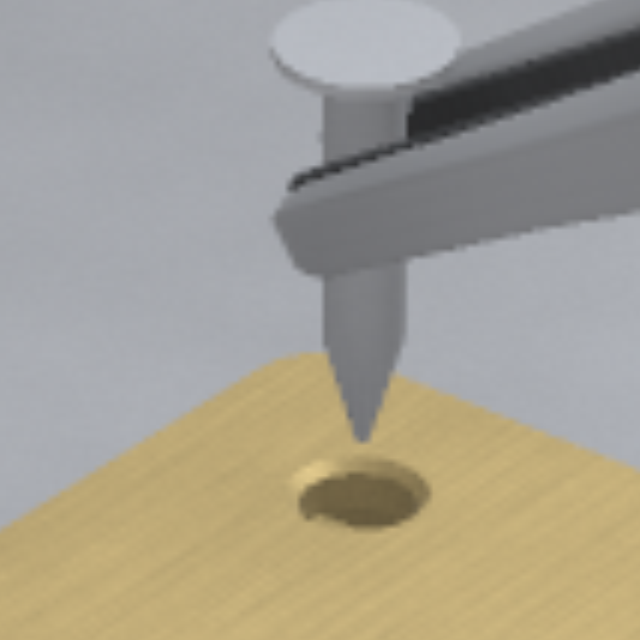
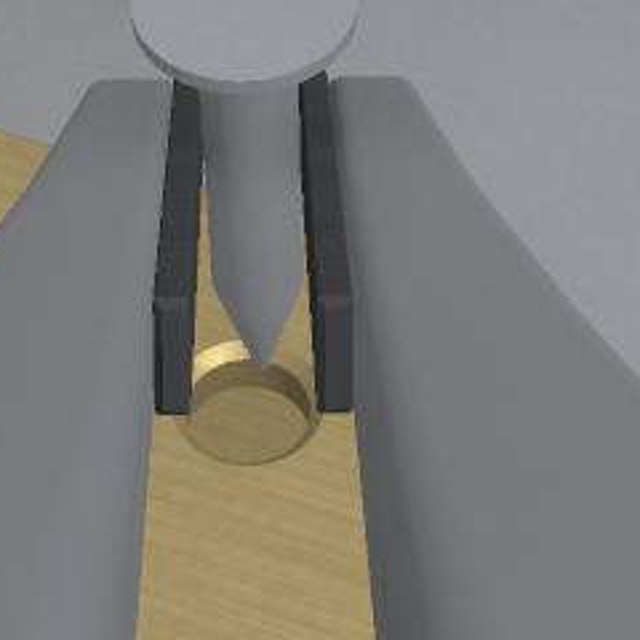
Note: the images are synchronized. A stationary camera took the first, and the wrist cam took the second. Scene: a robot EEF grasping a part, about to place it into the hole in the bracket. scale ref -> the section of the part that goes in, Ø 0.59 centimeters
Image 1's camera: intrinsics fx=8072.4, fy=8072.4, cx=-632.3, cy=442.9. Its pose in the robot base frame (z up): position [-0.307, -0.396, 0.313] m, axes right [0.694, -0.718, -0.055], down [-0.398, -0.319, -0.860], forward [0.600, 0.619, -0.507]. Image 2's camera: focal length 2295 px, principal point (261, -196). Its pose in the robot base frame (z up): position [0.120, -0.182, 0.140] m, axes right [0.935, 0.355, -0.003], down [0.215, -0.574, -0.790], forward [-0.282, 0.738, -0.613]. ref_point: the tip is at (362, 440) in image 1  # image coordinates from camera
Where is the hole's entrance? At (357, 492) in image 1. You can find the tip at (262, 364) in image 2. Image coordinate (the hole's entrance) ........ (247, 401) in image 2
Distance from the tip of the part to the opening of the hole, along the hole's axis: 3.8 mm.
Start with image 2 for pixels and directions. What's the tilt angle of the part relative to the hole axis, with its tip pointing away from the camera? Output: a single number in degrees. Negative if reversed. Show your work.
Tip at (262, 364)
30 mm back along its center line: (245, 33)
If it were straight, that would be at (260, 29)
The difference has a component of 3.2 px nearer to the camera
At about 12.07 px/mm, that's 3.2 / 12.07 = 0.3 mm
Its rear end leans asin(0.3 / 30) = 1° that way, so its tip points further from the camera
=> +1

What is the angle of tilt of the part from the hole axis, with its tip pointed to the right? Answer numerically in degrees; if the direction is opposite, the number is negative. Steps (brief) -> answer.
Tip at (262, 364)
30 mm back along its center line: (245, 33)
If it were straight, that would be at (260, 29)
The difference has a component of 14.7 px to the left
At about 17.39 px/mm, that's 14.7 / 17.39 = 0.8 mm
Its rear end leans asin(0.8 / 30) = 2° that way, so its tip points to the right
=> +2

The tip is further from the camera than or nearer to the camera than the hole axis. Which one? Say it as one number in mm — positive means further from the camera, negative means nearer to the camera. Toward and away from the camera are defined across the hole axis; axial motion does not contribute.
0.0

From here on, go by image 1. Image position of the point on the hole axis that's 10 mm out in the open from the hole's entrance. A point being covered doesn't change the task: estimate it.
(358, 371)

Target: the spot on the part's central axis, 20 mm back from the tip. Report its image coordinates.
(364, 198)

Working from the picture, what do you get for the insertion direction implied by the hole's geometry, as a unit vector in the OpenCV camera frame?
[0.05, 0.86, 0.51]

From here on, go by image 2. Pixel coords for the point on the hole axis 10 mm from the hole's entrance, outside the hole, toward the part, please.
(246, 302)

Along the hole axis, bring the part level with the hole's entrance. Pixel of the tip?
(262, 401)

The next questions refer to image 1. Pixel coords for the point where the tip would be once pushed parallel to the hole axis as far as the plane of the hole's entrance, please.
(362, 486)
